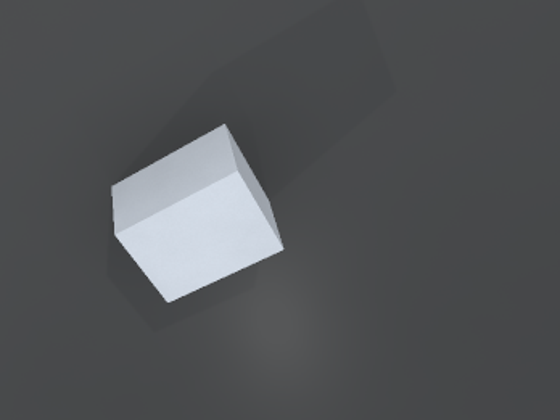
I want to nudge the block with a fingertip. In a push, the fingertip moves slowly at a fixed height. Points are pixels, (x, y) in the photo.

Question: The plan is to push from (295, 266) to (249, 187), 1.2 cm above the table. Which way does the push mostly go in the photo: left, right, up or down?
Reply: up

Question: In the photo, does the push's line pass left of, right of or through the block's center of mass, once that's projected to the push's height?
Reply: Right of it

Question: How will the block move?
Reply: It slides, and turns counterclockwise by about 40° (seen from above).
